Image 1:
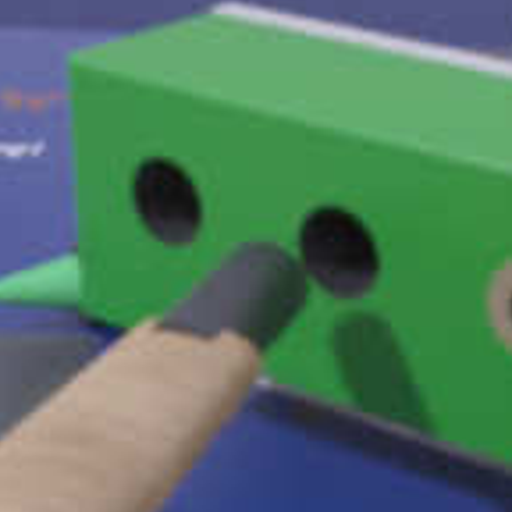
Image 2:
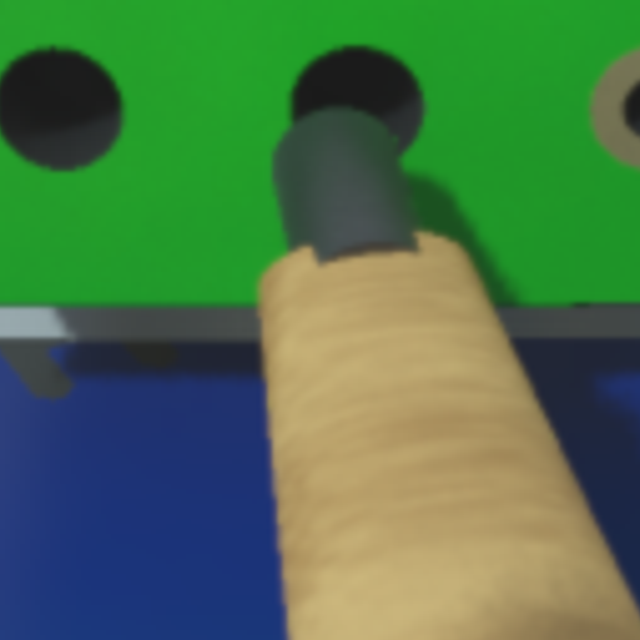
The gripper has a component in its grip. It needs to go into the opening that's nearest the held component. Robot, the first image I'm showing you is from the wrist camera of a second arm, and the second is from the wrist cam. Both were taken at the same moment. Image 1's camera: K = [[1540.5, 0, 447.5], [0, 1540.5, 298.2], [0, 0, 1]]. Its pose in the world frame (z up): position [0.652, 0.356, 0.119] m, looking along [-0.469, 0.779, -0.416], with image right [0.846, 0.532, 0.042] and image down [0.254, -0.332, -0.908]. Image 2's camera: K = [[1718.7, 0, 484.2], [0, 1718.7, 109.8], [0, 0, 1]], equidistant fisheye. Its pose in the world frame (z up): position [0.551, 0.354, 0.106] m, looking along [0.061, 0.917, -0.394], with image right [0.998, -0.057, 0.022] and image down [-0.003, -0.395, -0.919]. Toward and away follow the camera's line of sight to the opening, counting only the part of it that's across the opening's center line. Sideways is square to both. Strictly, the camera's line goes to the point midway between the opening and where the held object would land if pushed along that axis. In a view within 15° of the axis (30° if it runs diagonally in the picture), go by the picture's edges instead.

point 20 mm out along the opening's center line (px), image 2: (354, 205)

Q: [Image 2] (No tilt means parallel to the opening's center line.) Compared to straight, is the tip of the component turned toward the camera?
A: Yes

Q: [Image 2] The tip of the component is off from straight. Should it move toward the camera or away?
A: away
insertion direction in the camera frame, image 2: [-0.06, -0.39, 0.92]
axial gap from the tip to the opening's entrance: 11.3 mm
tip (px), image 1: (269, 278)
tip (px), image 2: (333, 160)
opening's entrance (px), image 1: (338, 253)
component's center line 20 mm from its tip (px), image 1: (183, 368)
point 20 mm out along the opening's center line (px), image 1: (235, 307)
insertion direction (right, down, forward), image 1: [0.53, -0.33, 0.78]
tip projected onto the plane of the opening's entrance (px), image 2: (336, 108)
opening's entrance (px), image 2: (356, 108)

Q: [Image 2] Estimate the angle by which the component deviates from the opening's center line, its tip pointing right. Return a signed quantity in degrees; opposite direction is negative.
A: -10

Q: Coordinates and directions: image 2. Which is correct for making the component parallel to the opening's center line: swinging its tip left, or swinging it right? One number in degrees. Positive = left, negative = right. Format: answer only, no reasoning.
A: -10
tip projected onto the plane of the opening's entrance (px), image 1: (325, 249)
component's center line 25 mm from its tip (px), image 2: (382, 341)

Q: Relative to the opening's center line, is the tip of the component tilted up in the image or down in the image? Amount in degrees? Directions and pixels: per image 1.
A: up, 13 degrees

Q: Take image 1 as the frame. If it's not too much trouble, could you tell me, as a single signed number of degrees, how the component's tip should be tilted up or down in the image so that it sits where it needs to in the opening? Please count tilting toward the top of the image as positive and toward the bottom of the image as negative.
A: -13°
